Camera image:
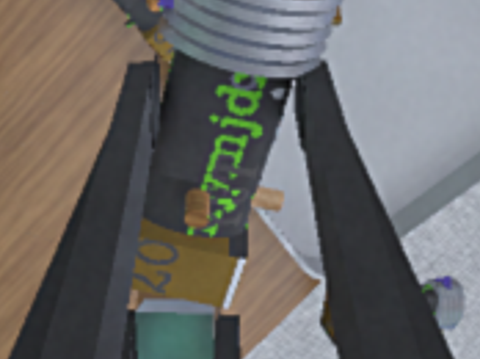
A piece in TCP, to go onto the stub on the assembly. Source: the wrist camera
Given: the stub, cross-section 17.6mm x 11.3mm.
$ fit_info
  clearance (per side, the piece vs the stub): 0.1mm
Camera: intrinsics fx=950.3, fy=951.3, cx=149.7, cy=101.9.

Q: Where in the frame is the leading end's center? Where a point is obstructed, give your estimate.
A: (173, 265)
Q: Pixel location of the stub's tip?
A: (175, 290)
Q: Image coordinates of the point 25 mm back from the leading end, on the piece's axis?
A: (199, 179)
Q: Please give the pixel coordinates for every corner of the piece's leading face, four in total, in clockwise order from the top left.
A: (120, 223), (232, 247), (230, 310), (110, 285)
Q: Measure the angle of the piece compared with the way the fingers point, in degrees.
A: 80
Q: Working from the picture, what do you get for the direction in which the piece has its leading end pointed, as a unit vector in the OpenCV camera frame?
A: [-0.20, 0.80, 0.56]
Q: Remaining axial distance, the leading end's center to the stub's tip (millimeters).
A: 9.5 mm
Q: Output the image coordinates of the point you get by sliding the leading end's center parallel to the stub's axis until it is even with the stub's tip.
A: (175, 301)
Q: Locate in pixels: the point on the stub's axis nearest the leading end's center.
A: (174, 255)
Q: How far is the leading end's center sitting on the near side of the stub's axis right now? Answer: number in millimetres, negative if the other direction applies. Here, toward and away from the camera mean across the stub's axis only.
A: 4.3
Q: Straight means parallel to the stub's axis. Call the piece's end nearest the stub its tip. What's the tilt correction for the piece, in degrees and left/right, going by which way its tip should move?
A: 13° right
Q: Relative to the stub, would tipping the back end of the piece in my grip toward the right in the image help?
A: No
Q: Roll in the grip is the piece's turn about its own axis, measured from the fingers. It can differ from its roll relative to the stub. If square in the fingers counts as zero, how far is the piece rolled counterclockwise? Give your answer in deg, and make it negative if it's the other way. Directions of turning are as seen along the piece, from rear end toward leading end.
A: -1
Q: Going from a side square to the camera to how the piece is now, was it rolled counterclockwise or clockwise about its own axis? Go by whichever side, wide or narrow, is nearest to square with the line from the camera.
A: Counterclockwise
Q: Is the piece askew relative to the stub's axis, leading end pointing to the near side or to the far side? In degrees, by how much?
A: 12° to the far side
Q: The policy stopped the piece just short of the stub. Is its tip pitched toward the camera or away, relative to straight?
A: Its tip is pitched away from the camera.
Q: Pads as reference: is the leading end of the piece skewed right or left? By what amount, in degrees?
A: 14° left
